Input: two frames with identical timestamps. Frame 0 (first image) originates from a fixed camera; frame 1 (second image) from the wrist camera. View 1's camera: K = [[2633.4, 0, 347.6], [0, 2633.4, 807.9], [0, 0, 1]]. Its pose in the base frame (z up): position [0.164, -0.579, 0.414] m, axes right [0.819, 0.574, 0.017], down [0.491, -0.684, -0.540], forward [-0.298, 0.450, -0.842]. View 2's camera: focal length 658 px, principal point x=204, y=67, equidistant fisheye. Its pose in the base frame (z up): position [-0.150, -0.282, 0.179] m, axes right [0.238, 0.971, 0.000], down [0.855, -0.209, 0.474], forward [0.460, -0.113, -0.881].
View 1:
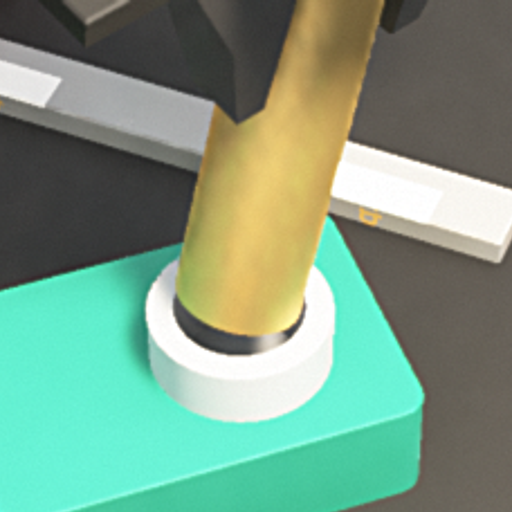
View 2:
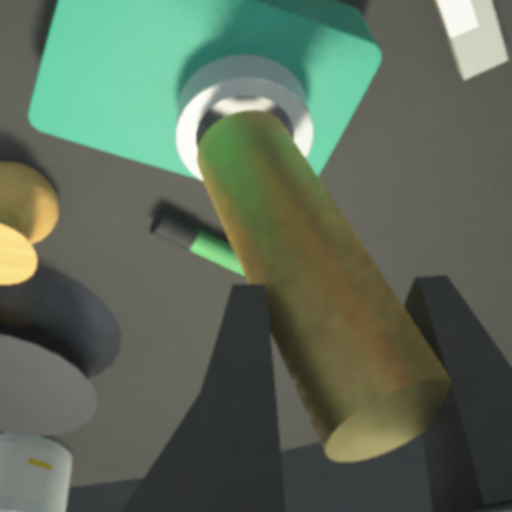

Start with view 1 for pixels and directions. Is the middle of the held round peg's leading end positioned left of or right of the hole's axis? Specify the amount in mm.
0.2 mm left
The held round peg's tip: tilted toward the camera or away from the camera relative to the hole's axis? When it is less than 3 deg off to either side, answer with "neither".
toward
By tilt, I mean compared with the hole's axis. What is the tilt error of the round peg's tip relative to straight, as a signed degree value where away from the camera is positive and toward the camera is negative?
-9°
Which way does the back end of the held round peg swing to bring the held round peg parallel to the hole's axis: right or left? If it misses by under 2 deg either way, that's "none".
left
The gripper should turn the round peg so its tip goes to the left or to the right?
So the tip goes to the right.
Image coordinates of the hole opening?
x=239, y=306
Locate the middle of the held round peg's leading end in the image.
x=238, y=293
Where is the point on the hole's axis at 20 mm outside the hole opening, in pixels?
x=238, y=232
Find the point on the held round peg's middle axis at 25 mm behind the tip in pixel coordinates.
x=264, y=186
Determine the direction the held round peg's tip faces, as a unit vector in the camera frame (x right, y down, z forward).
[-0.23, 0.66, 0.72]
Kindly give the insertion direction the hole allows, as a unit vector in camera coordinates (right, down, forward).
[-0.02, 0.54, 0.84]
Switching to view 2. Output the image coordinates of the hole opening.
x=244, y=138
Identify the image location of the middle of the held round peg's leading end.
x=242, y=150
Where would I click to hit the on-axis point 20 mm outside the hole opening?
x=249, y=186
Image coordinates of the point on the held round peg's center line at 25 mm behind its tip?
x=276, y=212
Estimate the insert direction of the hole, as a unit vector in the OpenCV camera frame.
[0.00, -0.47, 0.88]
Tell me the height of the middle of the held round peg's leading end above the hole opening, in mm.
4.6
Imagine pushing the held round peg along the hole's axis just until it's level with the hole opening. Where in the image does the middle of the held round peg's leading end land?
x=241, y=140
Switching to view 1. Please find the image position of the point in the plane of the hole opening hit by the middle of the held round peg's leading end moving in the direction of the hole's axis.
x=238, y=310
